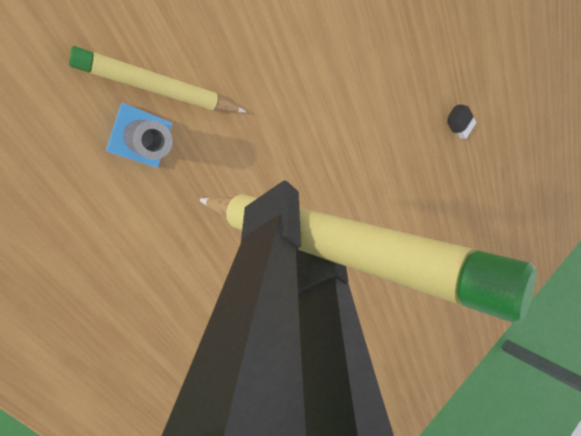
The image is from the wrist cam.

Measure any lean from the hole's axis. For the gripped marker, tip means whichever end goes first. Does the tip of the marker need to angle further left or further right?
Further right

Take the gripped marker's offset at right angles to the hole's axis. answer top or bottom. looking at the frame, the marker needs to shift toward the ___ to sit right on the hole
top

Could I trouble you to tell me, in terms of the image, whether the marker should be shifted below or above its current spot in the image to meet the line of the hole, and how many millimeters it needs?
Above, 18.8 mm

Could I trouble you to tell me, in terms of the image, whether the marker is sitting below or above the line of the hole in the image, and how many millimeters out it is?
Below, 18.8 mm
